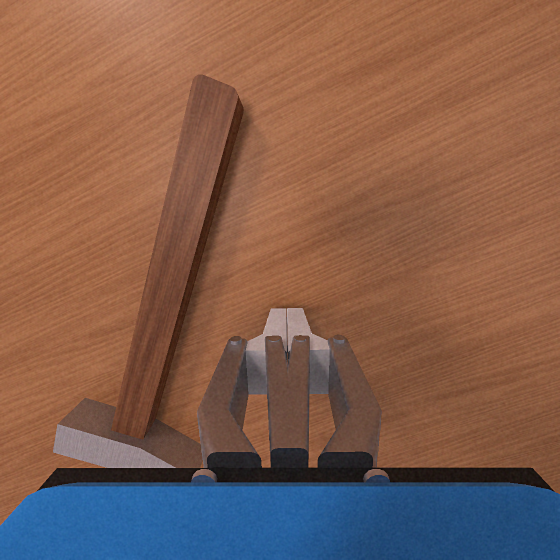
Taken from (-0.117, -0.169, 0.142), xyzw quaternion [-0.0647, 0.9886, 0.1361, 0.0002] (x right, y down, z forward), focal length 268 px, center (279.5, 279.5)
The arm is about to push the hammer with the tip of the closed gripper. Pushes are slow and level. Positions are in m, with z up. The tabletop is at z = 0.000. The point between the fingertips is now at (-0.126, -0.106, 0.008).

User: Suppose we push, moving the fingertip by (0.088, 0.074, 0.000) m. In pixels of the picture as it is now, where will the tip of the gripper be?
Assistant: (128, 416)

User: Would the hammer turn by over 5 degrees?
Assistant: Yes.

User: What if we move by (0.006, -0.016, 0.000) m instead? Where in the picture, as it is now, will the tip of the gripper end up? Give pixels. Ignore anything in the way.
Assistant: (280, 296)
